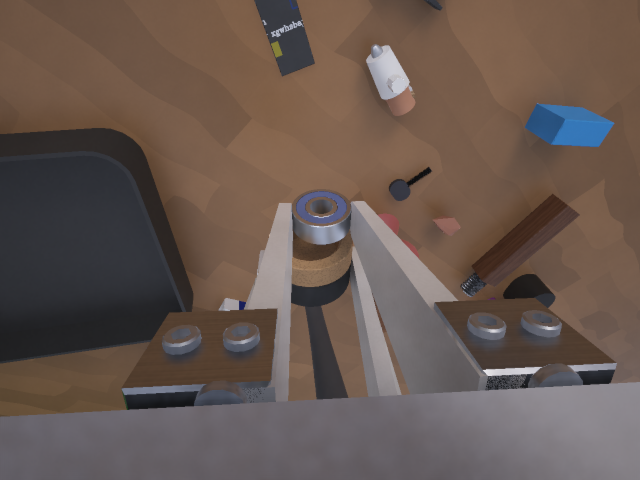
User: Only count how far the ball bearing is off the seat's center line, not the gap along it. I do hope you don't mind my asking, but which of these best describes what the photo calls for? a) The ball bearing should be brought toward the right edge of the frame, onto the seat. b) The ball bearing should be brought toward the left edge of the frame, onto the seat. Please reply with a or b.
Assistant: b

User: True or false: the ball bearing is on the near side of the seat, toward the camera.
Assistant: False
